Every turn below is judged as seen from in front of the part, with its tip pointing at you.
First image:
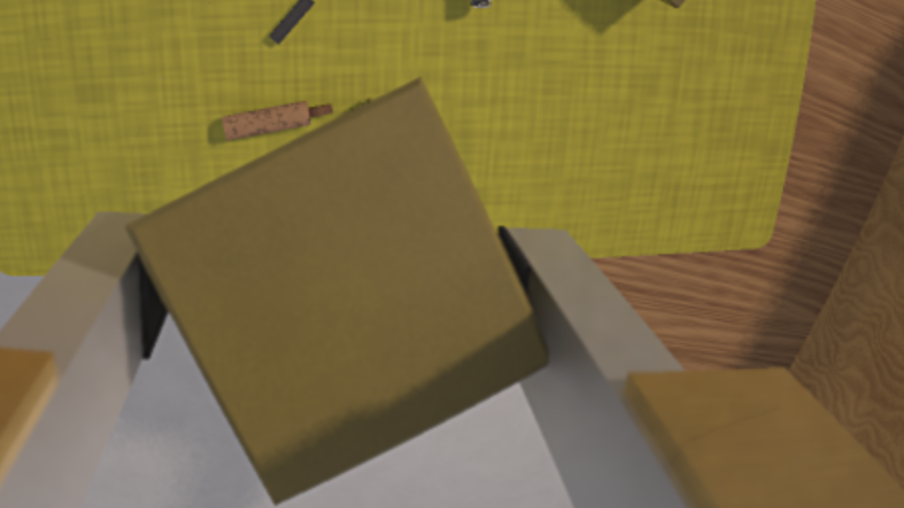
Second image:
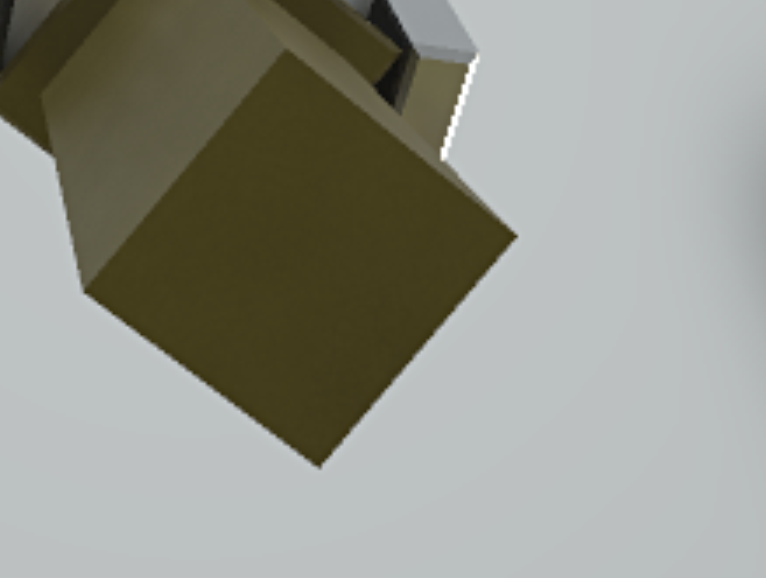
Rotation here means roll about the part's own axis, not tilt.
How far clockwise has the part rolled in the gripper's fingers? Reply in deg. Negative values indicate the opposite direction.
29
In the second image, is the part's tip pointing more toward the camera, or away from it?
toward
